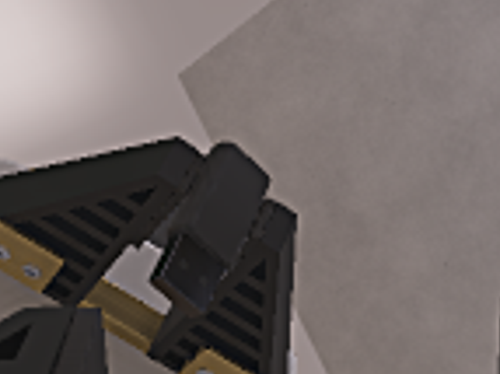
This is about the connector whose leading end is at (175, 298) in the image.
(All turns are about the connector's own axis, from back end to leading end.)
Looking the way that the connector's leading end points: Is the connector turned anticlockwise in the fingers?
Yes
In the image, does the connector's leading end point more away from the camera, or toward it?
Toward
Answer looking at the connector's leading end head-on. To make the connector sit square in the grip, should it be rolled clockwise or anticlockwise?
Anticlockwise
